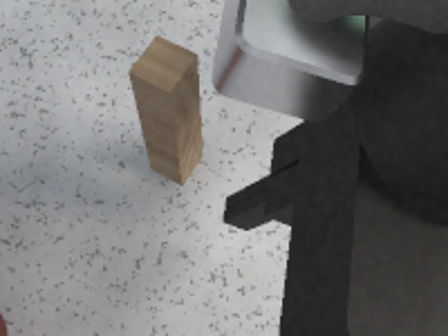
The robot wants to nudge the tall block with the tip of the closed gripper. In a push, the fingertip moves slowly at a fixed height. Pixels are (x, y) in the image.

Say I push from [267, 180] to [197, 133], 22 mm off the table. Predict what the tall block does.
It slides, and turns counterclockwise by about 25° (seen from above).
